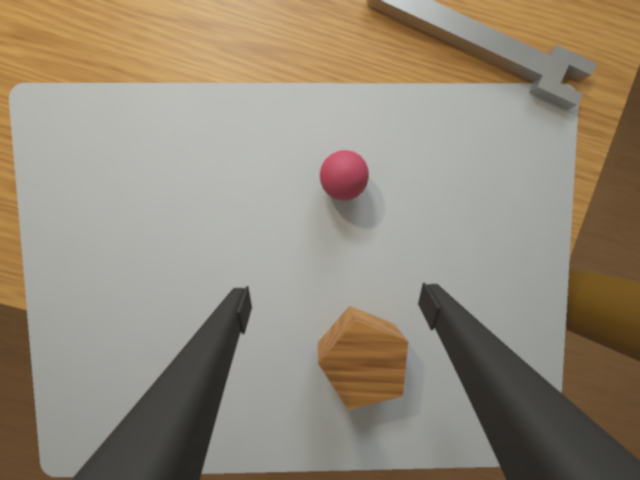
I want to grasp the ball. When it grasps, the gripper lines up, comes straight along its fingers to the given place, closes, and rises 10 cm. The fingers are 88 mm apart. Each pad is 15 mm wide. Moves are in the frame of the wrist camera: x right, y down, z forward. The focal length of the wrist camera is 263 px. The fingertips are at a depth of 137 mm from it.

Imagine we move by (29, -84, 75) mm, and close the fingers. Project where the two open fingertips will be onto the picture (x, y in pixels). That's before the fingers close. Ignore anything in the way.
(311, 171) and (420, 170)

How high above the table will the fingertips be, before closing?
25 mm

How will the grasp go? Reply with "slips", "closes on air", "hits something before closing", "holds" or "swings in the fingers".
holds
